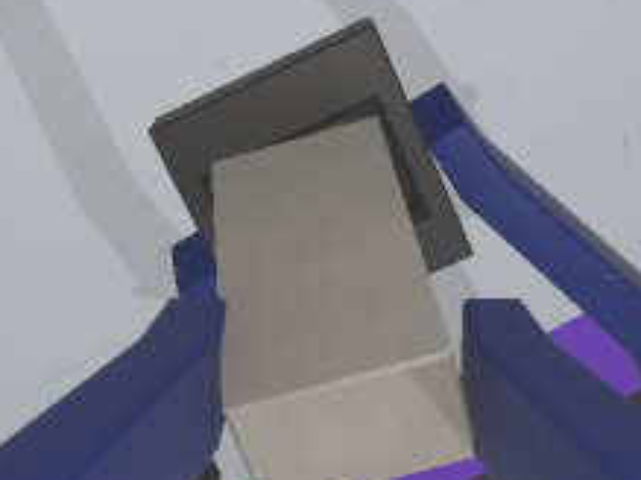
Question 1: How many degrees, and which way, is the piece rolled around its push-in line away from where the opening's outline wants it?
9° clockwise.
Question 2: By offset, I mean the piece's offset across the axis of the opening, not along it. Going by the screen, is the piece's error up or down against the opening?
The error is up on the screen.
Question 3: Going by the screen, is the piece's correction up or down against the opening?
The correction is down on the screen.
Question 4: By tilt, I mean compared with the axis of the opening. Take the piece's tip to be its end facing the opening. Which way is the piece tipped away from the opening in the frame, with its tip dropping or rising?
rising
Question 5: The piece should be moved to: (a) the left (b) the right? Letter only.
b
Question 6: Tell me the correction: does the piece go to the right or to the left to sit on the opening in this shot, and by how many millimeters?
To the right, 2 millimeters
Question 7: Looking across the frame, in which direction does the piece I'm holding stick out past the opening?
To the left.
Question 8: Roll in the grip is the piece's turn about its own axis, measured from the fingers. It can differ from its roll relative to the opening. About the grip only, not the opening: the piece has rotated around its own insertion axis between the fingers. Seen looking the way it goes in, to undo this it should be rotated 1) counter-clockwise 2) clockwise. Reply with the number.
2
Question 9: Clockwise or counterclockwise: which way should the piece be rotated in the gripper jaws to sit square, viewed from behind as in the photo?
Clockwise
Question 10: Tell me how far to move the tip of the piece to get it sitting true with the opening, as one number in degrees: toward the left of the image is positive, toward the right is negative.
-4°
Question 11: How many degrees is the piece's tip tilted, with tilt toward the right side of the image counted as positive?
-4°
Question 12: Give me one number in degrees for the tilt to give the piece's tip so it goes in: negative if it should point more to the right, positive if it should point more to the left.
-4°
